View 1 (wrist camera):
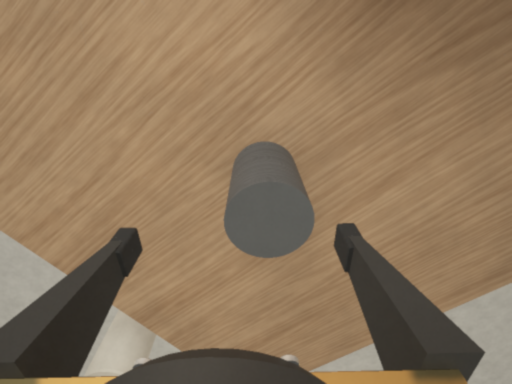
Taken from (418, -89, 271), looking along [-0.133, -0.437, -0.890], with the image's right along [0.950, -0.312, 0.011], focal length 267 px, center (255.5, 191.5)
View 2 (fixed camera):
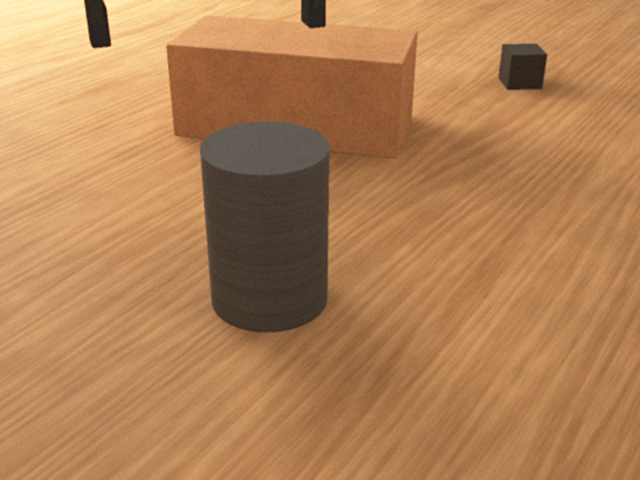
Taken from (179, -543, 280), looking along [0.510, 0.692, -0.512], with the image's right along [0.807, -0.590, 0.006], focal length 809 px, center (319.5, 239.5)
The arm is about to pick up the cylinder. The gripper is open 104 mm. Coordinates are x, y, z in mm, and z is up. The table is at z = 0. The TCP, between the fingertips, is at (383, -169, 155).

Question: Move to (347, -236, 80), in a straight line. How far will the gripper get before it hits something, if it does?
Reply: About 81 mm
